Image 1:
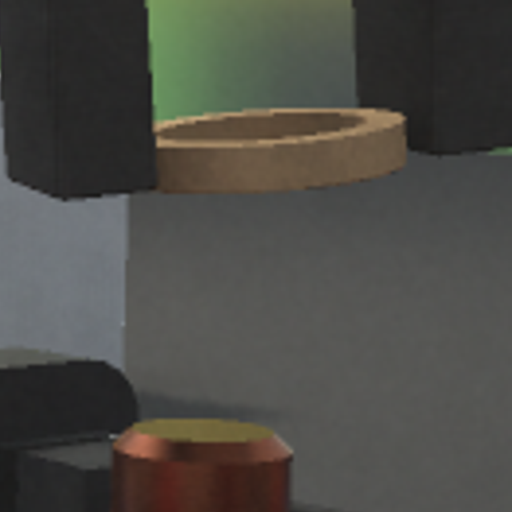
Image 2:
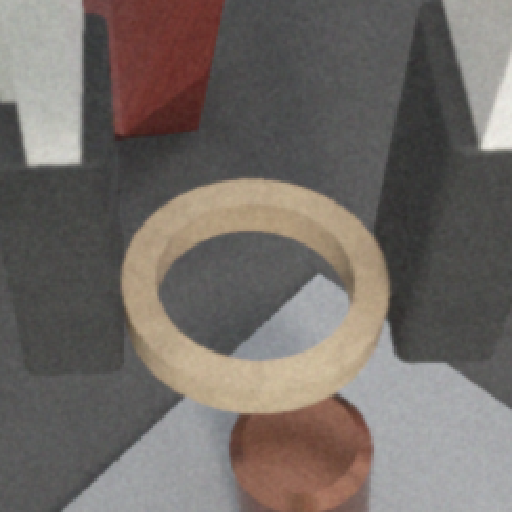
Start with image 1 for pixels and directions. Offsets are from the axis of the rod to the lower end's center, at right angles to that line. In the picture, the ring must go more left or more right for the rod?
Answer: More left
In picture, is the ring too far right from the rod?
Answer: Yes
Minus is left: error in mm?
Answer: 5.3 mm
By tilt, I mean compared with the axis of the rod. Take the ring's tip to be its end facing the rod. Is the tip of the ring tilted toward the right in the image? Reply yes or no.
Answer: yes
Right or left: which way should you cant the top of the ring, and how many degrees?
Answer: Right, 5 degrees
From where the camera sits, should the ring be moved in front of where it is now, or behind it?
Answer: behind
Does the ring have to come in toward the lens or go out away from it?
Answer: out
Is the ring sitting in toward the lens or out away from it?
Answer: in
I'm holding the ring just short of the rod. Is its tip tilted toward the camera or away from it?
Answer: Away from the camera.
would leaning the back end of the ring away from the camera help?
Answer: yes
